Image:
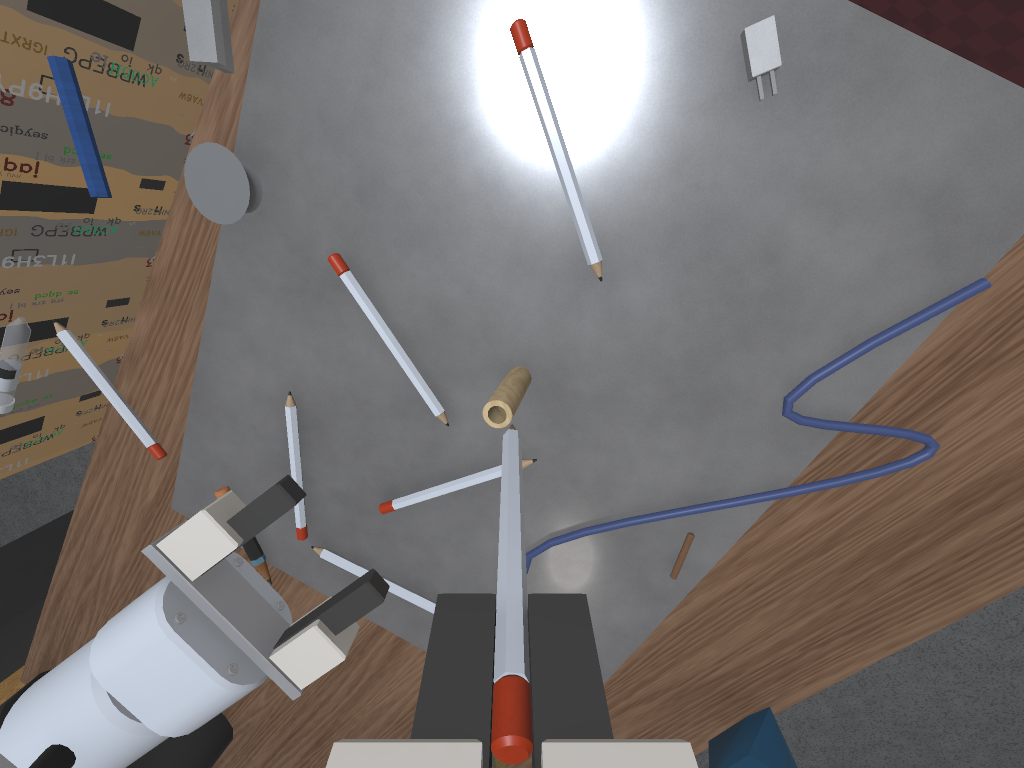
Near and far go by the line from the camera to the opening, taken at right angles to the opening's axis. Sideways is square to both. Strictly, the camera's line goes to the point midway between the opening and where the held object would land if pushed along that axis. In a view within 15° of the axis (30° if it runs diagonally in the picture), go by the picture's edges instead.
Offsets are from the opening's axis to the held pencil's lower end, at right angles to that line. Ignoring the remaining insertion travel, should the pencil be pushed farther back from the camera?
Yes.
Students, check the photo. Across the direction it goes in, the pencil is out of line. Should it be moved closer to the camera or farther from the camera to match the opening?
Farther
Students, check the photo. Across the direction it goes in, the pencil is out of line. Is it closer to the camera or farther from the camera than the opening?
Closer
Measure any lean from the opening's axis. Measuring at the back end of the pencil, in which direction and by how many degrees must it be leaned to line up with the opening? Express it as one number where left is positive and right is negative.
+12.2°
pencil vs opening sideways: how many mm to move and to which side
8.2 mm, left
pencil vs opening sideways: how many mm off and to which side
8.2 mm, right
